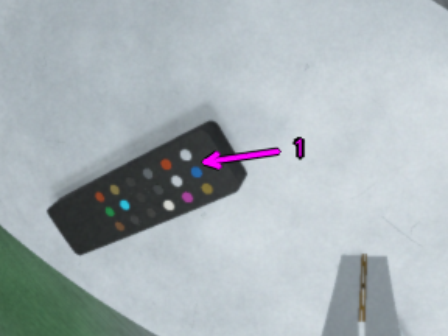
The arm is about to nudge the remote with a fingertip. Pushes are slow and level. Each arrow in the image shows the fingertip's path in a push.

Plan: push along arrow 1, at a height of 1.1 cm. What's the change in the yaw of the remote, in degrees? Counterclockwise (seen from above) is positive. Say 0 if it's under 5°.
0
